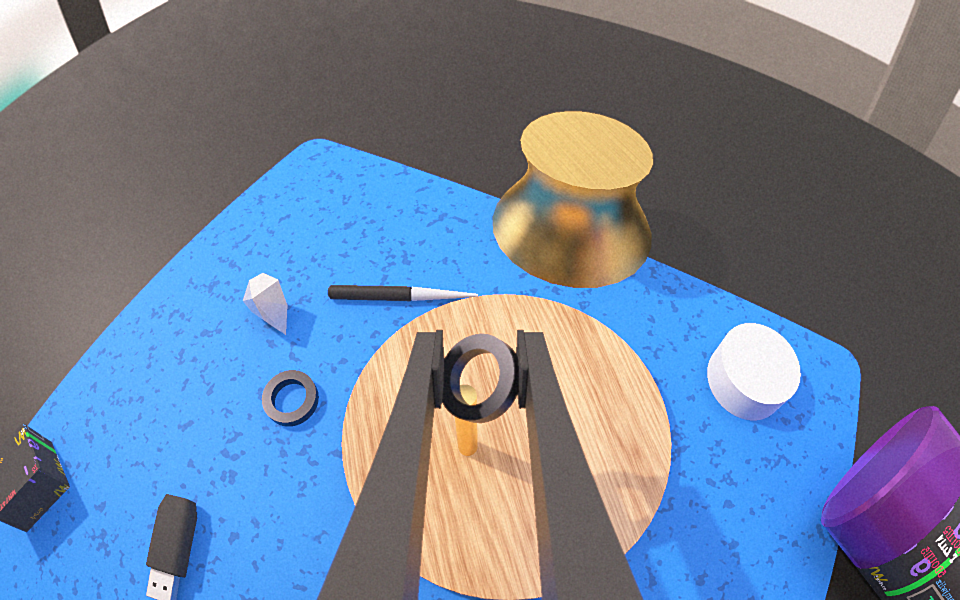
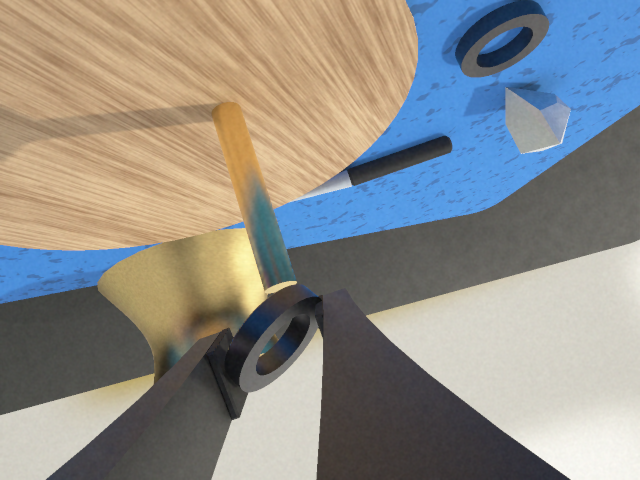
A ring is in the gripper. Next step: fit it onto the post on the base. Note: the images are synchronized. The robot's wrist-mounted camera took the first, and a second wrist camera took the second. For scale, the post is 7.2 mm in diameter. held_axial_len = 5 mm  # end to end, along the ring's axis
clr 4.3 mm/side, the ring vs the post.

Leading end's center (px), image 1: [483, 380]
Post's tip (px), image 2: [280, 287]
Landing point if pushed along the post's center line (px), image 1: [483, 392]
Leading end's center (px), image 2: [268, 330]
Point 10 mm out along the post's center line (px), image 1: [463, 379]

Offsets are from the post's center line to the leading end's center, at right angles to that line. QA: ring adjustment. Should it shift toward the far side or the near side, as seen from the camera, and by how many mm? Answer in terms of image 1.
Near side, 1 mm

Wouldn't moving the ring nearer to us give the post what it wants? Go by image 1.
Yes

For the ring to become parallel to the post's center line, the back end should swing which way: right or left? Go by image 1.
Right
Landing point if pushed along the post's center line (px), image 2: [258, 296]
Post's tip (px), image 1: [464, 395]

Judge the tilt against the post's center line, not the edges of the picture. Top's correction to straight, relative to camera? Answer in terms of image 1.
11° away from the camera.

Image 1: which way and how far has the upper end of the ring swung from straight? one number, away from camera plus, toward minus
-11°

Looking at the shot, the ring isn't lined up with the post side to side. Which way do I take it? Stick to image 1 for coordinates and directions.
Left

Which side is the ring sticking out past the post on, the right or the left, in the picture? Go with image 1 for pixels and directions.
right
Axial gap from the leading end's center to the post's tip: 0.8 cm
